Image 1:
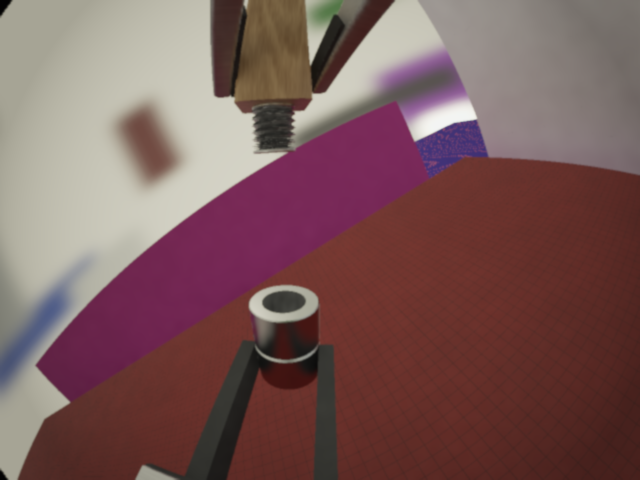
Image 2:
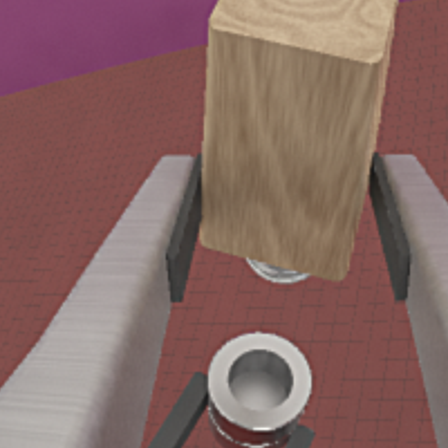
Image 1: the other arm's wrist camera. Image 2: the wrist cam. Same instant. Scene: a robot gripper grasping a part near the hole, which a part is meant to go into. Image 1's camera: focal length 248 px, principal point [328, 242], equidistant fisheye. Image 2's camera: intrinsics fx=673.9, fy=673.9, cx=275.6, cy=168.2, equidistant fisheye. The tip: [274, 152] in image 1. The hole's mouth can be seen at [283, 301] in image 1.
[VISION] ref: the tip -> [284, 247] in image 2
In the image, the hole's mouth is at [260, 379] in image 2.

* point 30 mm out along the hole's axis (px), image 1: [280, 224]
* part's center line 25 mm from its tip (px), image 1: [273, 85]
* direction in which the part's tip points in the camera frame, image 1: [0.01, 0.94, 0.35]
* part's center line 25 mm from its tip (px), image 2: [291, 176]
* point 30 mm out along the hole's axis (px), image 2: [270, 336]
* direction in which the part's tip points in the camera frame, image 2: [-0.04, 0.56, 0.83]
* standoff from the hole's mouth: 54 mm
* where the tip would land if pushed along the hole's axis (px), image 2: [263, 349]
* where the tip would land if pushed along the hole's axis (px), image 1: [278, 291]
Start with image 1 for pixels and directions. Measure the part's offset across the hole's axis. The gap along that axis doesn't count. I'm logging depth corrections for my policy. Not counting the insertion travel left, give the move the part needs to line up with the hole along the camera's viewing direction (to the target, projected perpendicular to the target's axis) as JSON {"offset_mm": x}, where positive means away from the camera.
{"offset_mm": -8}
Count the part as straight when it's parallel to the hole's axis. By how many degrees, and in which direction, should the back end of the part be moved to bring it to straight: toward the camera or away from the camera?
3°, away from the camera
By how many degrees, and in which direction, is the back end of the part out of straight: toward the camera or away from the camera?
3°, toward the camera
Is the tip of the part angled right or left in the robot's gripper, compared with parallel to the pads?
left
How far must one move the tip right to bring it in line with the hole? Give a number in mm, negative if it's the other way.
2
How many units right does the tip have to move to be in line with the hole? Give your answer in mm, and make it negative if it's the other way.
2
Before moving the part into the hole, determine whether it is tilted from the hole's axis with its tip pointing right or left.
right
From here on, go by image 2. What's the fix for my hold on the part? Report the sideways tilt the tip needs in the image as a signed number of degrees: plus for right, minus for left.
-2°
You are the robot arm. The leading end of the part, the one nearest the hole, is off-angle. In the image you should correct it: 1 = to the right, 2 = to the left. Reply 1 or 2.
2
